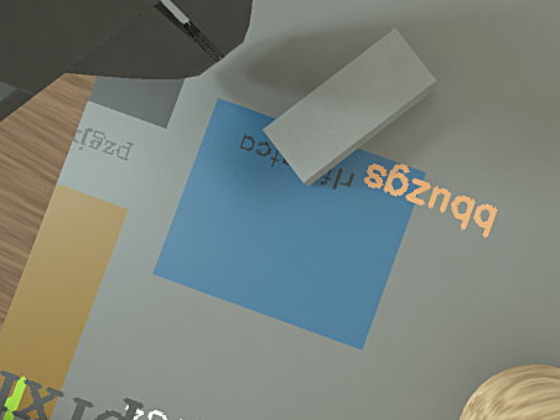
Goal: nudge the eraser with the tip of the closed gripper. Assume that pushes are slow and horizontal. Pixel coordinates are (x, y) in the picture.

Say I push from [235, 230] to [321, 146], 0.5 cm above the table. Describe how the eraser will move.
It slides along with almost no turn.
